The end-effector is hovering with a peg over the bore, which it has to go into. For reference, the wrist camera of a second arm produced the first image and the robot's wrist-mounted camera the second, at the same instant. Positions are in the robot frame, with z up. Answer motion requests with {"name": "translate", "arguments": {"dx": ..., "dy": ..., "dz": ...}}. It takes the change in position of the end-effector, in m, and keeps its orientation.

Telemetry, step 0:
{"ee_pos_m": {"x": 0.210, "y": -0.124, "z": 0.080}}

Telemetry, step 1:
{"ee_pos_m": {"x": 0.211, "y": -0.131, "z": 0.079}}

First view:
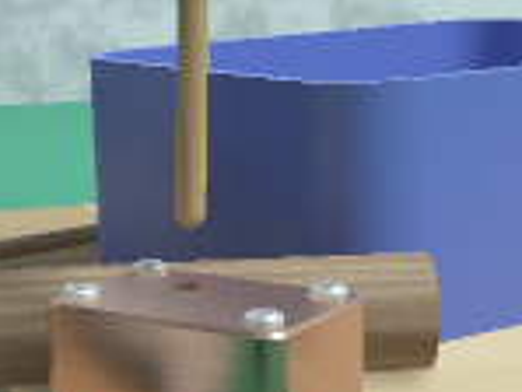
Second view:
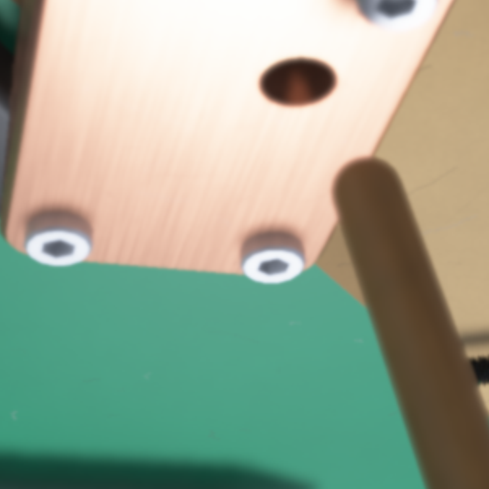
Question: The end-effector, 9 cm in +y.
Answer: {"name": "translate", "arguments": {"dx": 0.000, "dy": 0.090, "dz": 0.000}}
